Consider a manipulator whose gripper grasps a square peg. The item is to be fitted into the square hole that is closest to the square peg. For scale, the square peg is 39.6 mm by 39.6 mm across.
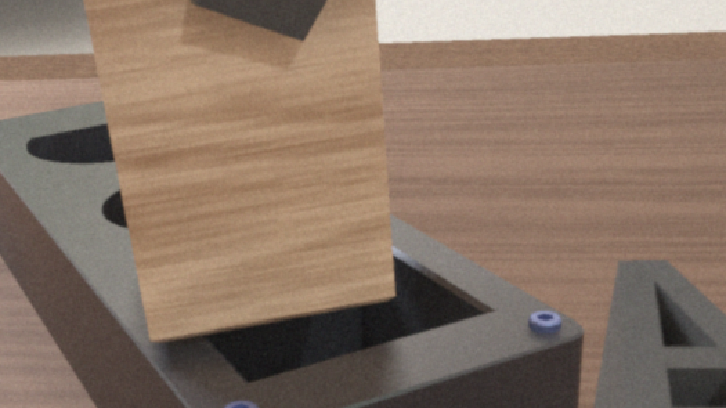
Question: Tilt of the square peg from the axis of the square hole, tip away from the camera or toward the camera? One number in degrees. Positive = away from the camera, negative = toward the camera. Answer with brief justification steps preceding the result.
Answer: Tip at (255, 274)
30 mm back along its center line: (232, 107)
If it were straight, that would be at (240, 105)
The difference has a component of 1.1 px toward the camera
At about 1.63 px/mm, that's 1.1 / 1.63 = 0.7 mm
Its tail end leans asin(0.7 / 30) = 1° that way, so its tip points away from the camera
Answer: +1
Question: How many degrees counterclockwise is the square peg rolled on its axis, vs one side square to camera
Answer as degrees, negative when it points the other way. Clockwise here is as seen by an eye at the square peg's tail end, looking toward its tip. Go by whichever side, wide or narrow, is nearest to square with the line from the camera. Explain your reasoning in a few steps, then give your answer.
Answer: Across its tip, its midline runs from (150, 293) to (358, 256)
Square to the camera, that would run from (149, 288) to (360, 260)
So it's rolled about 6° counterclockwise
Answer: +6
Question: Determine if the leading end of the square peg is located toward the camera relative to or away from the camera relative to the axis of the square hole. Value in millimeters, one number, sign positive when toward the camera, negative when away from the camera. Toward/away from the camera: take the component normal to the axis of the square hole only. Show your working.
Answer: Tip at (255, 274), square hole at (313, 294)
Gap along the axis ≈ 3.1 mm
Pushed straight in, it lands at (256, 290)
Its miss has a component of 8.7 px away from the camera
Scale that way ≈ 2.41 px/mm
Offset = 8.7 / 2.41 = 3.6 mm
Answer: -3.6
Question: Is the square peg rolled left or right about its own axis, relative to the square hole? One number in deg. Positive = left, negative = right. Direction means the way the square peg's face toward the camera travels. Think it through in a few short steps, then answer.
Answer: Across its tip, its midline runs from (150, 293) to (358, 256)
Matched to the square hole, that would run from (155, 304) to (348, 246)
So it's rolled about 15° left
Answer: +15
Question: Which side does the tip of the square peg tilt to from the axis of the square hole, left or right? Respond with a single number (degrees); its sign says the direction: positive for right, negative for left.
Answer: +2
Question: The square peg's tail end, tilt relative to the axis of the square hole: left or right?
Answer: left
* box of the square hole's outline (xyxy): [156, 230, 488, 379]
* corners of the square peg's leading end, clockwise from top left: (142, 252), (334, 218), (386, 300), (158, 343)
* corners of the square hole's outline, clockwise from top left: (156, 281), (361, 230), (488, 310), (249, 379)
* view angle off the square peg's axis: 65 deg
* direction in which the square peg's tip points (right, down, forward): [0.11, 0.87, 0.48]
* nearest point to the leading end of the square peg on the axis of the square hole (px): (312, 278)
